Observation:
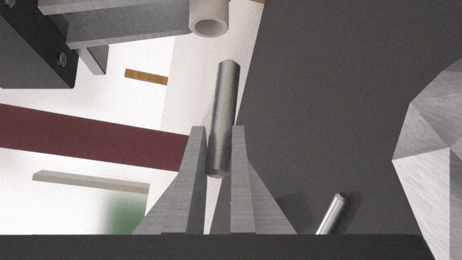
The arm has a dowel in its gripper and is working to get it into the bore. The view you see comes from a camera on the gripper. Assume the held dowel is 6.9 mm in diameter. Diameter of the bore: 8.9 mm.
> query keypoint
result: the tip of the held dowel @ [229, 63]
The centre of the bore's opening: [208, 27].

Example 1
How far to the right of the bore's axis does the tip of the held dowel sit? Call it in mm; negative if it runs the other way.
6.5
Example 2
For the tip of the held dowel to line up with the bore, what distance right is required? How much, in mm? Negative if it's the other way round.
-6.5
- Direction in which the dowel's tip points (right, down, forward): [0.10, -0.94, 0.33]
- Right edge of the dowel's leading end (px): [236, 63]
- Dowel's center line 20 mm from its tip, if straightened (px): [229, 125]
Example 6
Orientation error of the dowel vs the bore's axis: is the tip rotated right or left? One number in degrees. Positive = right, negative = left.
6
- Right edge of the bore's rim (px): [223, 28]
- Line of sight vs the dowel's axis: 61 degrees
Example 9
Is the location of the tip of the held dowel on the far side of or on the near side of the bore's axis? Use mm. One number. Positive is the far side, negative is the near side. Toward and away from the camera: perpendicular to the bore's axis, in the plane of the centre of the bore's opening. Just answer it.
0.2
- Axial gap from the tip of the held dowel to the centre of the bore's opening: 12.1 mm
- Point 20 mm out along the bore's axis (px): [207, 86]
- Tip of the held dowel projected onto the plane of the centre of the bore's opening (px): [229, 28]
